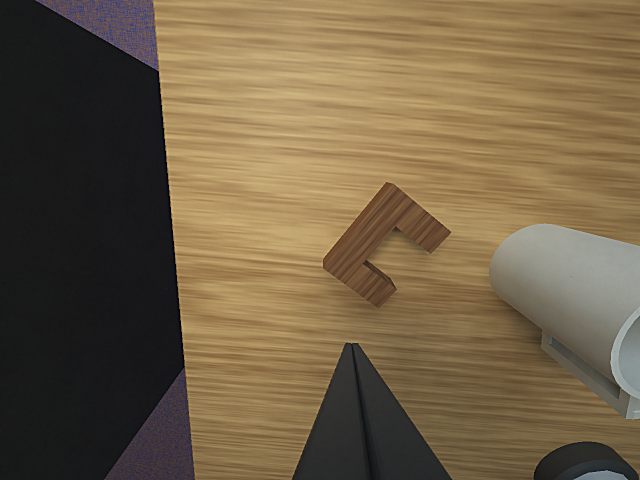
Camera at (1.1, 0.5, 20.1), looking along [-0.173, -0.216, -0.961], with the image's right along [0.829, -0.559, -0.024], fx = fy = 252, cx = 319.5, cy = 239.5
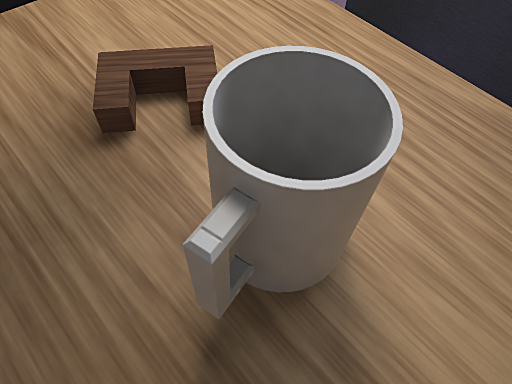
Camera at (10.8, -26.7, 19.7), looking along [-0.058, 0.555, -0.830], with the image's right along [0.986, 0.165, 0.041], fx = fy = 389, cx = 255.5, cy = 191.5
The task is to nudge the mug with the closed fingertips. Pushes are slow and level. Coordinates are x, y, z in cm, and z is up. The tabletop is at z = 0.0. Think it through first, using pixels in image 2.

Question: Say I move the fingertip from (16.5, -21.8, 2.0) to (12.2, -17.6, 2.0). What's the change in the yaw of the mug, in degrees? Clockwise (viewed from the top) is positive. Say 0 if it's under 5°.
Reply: Center of mass: (280, 198)
Path: (385, 345) to (298, 244)
Looking along the push, its line passes 0.1 cm right of the center of mass.
That leaves almost no lever to turn it.
Answer: 0
